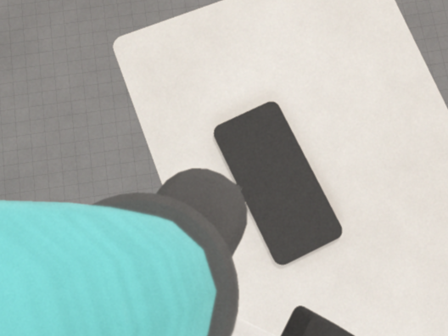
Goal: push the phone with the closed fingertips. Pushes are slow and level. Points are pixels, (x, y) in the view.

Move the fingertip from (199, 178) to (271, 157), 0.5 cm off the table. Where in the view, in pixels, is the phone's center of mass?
(276, 181)

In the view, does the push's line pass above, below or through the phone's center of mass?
Above it

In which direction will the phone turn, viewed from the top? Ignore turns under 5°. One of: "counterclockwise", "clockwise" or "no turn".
clockwise
